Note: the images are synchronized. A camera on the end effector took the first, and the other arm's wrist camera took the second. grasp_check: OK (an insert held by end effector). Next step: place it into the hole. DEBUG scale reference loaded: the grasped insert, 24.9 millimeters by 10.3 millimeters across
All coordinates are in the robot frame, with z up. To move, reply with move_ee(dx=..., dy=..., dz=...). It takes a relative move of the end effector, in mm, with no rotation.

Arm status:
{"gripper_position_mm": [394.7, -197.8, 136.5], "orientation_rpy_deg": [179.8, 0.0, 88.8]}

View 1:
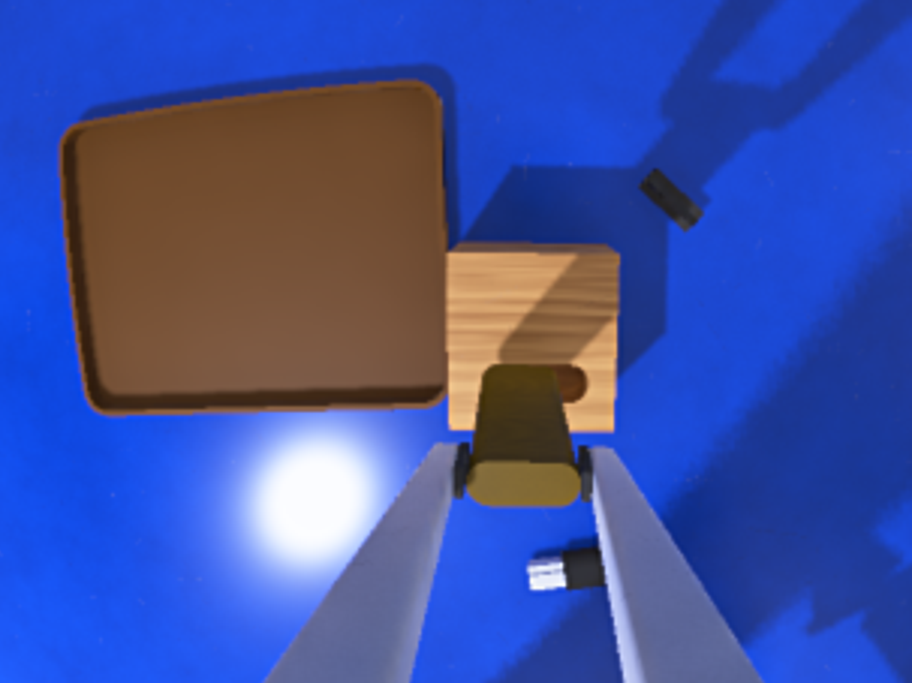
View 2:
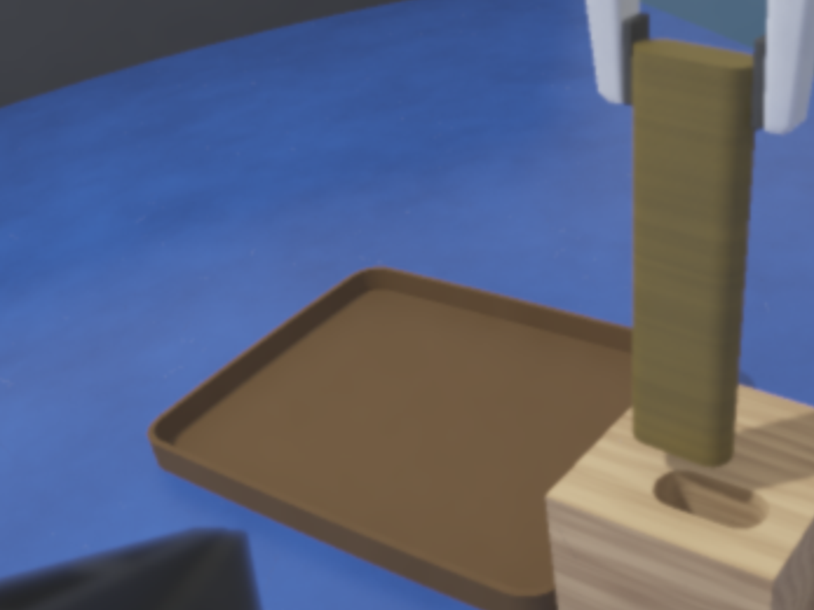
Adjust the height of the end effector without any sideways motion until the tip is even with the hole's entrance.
move_ee(dx=0.0, dy=0.0, dz=-10.2)

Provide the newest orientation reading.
[179.8, 0.0, 88.8]

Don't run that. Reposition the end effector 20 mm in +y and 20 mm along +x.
move_ee(dx=20.0, dy=20.0, dz=0.0)
